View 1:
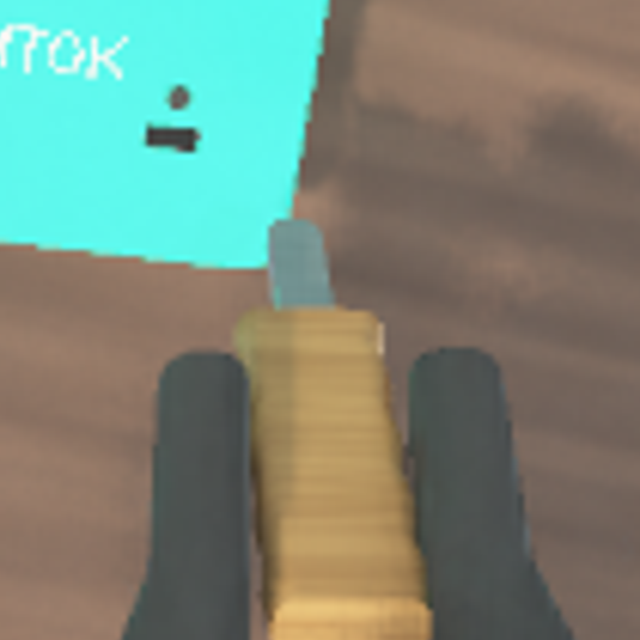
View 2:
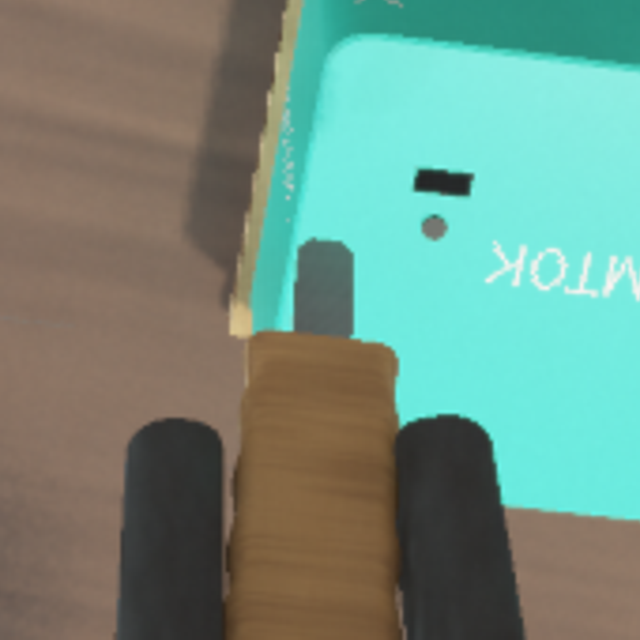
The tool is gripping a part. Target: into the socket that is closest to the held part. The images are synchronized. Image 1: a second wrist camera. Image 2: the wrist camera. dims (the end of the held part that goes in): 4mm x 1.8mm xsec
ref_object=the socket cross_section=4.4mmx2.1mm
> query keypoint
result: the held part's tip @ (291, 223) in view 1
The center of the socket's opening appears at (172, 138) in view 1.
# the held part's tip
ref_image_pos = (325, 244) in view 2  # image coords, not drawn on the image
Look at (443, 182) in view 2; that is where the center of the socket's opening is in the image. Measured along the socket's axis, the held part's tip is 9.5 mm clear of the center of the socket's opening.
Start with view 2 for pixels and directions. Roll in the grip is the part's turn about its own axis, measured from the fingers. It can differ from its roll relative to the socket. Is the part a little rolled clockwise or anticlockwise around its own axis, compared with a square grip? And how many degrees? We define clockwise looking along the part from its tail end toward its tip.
6° clockwise
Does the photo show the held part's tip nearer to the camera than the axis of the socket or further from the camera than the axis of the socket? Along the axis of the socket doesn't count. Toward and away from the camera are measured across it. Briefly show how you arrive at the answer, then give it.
View 2: tip at (325, 244), socket at (443, 182)
View 1: tip at (291, 223), socket at (172, 138)
Let g be the gap along the axis, d the offset away from view 2's camera, and s the offset to the right in view 2
s ≈ -9.1 mm
In view 2 it looks 3.0 mm out along the axis: 0.57 g + 0.82 d + 0.04 s = 3.0
In view 1 it looks 5.9 mm out along the axis: 0.55 g - 0.82 d + 0.15 s = 5.9
Solving: g = 9.5 mm, d = -2.5 mm
Answer: Nearer
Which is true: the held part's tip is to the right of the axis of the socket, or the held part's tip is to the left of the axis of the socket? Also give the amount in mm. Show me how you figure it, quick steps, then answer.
Tip at (325, 244), socket at (443, 182)
Gap along the axis ≈ 9.5 mm
Pushed straight in, it lands at (319, 168)
Its miss has a component of 120.9 px to the left
Scale that way ≈ 13.22 px/mm
Offset = 120.9 / 13.22 = 9.1 mm
Answer: 9.1 mm left
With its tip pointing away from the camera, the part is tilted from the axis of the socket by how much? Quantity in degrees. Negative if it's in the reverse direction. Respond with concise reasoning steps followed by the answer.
If it were straight, the part would be seen about 36° from end-on
It's seen about 36° from end-on
Its tail end leans 36 - 36 = 0°
Answer: 0
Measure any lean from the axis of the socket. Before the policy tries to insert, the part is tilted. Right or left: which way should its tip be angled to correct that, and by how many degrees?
Left, 4 degrees
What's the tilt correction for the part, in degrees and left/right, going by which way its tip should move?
4° left
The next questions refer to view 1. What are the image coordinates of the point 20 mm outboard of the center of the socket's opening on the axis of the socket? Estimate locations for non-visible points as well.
(163, 298)
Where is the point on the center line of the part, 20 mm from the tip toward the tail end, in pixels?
(318, 404)
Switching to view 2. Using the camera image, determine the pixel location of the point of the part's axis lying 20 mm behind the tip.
(318, 438)
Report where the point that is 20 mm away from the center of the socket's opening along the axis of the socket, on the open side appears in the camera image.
(471, 356)
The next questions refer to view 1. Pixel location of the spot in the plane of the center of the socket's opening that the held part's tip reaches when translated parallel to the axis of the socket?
(288, 152)
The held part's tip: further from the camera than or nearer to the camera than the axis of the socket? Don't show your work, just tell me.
Further
